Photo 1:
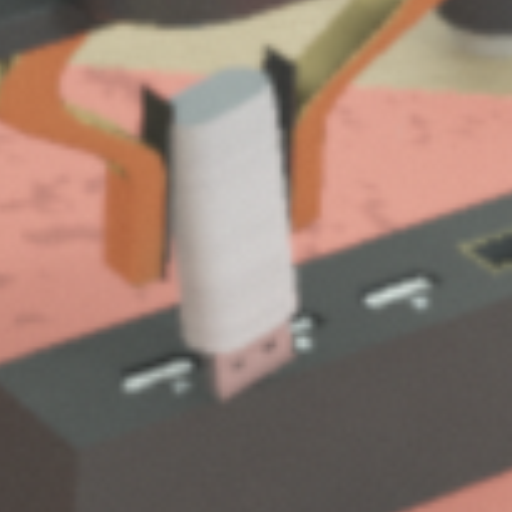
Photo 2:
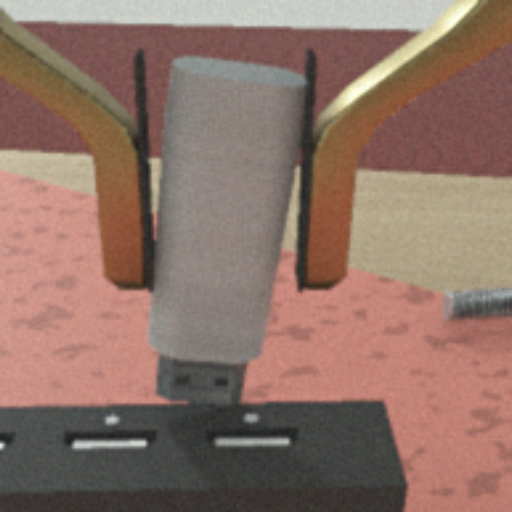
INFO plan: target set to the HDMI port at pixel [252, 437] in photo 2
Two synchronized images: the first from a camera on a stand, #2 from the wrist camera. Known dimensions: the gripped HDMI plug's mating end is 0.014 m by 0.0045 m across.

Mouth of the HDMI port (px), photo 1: (158, 369)
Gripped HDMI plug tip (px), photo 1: (246, 373)
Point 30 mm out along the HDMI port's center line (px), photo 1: (166, 190)
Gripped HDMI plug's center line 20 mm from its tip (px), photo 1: (233, 259)
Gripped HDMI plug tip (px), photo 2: (198, 397)
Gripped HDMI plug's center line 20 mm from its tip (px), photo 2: (213, 279)
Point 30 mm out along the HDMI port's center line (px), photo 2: (252, 243)
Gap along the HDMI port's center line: 1.8 mm
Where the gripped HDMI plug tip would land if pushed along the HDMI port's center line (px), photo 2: (198, 406)
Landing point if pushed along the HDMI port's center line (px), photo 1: (245, 384)
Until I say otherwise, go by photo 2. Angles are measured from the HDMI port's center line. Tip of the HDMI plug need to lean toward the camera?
Yes
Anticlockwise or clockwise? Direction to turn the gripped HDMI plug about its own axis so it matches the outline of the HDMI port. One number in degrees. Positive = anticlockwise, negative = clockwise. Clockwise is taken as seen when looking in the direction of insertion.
-5
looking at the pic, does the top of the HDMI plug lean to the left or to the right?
right
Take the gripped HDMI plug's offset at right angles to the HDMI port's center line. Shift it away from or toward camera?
Toward
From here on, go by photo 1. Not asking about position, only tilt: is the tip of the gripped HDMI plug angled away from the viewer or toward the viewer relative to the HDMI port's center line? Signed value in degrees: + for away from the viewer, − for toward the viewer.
4
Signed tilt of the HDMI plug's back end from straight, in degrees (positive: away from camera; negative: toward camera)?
-4°
